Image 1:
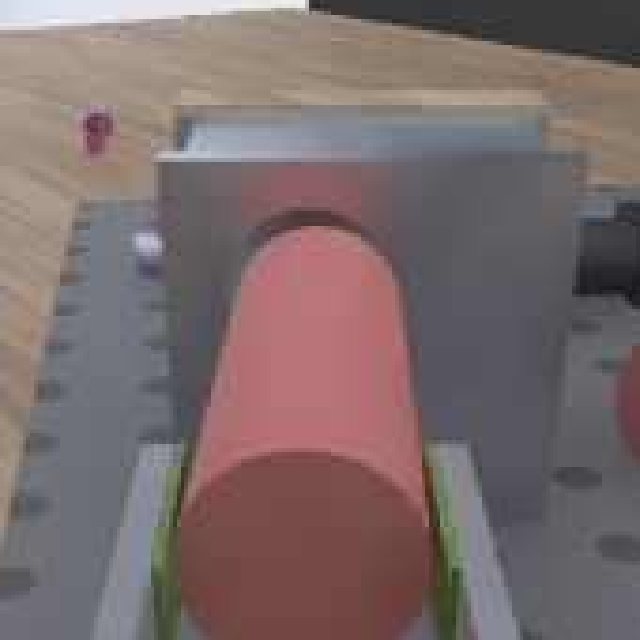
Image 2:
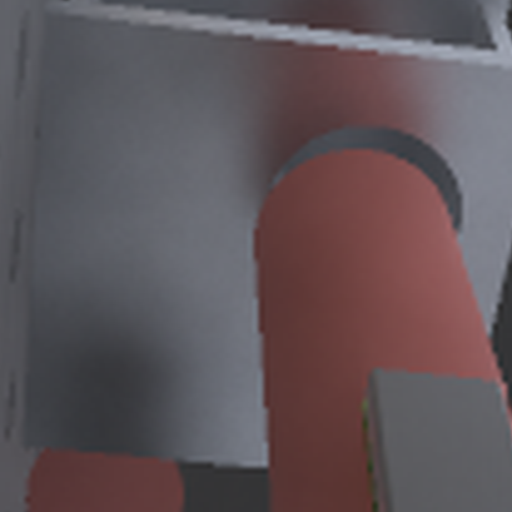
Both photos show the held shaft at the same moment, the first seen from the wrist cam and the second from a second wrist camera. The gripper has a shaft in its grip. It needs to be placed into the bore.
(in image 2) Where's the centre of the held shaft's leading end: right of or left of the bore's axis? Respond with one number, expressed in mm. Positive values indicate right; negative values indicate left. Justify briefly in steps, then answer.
Leading end at (352, 240), bore at (363, 216)
Gap along the axis ≈ 4.7 mm
Pushed straight in, it lands at (350, 225)
Its miss has a component of 14.0 px left
Scale that way ≈ 6.83 px/mm
Offset = 14.0 / 6.83 = 2.0 mm
So: -2.0

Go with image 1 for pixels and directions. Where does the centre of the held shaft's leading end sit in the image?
(317, 308)

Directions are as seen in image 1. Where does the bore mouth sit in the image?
(308, 290)

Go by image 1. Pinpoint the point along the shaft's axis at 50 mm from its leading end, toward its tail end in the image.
(310, 426)

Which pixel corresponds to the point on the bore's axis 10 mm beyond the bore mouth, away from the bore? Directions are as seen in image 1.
(308, 309)

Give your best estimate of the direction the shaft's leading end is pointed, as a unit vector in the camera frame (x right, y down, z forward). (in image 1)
[0.03, -0.49, 0.87]

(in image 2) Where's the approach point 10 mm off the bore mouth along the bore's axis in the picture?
(368, 249)

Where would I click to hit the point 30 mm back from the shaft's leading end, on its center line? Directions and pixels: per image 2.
(373, 347)

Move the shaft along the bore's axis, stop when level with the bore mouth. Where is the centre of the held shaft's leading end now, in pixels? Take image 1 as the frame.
(317, 299)
